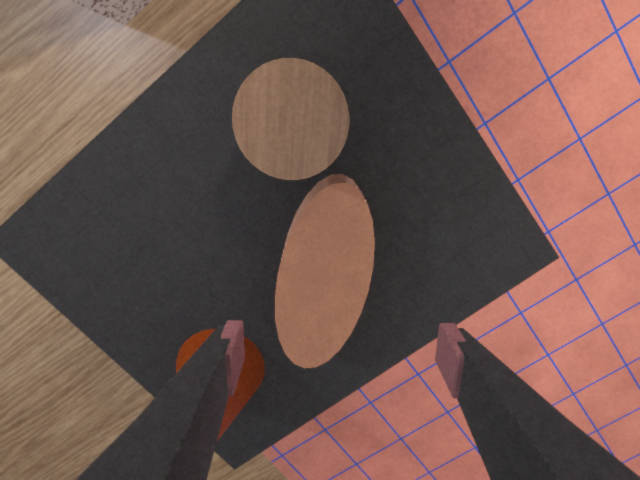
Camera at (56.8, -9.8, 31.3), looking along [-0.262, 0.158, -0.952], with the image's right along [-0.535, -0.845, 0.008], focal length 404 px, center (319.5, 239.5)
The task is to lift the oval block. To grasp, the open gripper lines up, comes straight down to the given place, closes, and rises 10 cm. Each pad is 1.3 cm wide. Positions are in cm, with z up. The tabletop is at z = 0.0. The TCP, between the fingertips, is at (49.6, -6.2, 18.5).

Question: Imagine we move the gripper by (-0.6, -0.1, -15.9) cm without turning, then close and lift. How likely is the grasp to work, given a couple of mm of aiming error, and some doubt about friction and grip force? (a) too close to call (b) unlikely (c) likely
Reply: c

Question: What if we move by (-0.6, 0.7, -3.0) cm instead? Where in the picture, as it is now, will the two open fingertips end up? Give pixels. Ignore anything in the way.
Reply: (251, 320) and (410, 322)

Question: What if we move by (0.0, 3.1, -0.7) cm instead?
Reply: (182, 367) and (361, 369)

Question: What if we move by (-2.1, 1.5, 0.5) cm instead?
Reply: (241, 409) and (429, 411)

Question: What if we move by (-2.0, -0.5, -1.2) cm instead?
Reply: (289, 353) and (463, 355)

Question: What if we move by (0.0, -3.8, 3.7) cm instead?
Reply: (339, 346) and (605, 349)

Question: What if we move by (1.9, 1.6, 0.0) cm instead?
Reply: (175, 320) and (372, 323)

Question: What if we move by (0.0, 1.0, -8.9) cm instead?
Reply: (255, 264) and (377, 266)

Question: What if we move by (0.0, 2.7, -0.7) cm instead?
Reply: (191, 361) and (370, 363)
